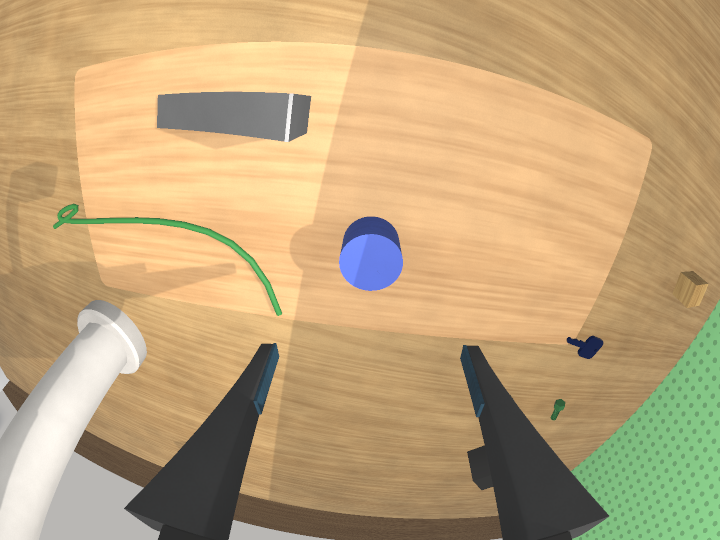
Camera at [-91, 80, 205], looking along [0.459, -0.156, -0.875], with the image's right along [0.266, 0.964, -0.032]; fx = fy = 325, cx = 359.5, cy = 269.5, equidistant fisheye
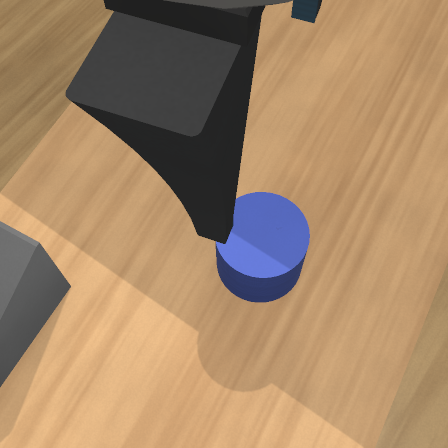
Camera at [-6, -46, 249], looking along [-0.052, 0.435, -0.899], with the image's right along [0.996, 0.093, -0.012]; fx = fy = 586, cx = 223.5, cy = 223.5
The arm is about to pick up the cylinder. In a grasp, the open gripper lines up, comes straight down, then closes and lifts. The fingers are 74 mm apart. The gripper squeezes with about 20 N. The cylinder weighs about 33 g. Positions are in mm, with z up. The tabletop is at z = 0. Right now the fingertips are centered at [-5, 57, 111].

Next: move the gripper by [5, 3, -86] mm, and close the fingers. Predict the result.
It's held firmly, and lifts cleanly.

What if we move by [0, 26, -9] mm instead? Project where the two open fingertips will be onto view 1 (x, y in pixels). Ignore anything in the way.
[339, 324] and [512, 322]

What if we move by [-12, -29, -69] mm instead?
[254, 261] and [380, 261]

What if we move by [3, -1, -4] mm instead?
[280, 348] and [456, 350]

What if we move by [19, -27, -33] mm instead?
[261, 340] and [399, 344]
